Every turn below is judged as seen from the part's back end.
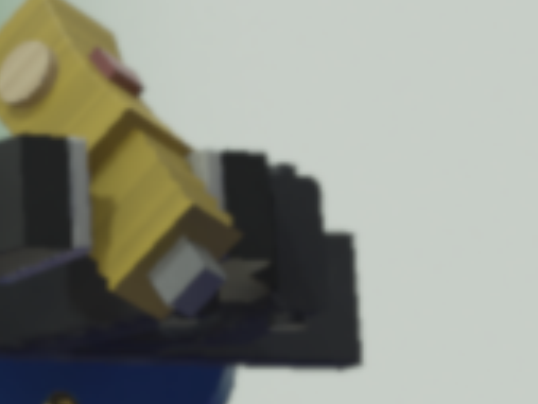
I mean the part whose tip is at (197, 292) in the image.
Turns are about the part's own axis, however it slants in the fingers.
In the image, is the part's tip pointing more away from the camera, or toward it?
toward

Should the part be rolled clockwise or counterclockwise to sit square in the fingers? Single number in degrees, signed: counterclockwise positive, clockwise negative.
-25

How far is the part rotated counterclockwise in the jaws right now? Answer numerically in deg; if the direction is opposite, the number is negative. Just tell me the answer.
25
